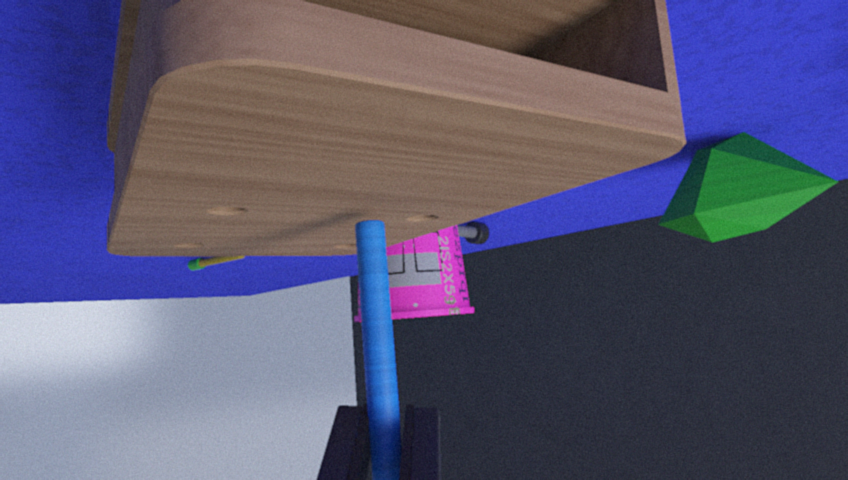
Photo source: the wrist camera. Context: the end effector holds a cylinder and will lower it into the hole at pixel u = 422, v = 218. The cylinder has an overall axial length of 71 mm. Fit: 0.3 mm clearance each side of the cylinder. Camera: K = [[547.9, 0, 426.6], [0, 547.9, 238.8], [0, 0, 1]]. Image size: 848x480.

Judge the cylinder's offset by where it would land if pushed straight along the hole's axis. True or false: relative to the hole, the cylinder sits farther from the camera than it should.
False
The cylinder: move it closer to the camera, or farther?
Farther
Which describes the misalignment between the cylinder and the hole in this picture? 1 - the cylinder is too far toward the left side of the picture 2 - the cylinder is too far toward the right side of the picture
1
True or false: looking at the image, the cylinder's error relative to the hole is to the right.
False
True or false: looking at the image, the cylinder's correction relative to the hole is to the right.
True
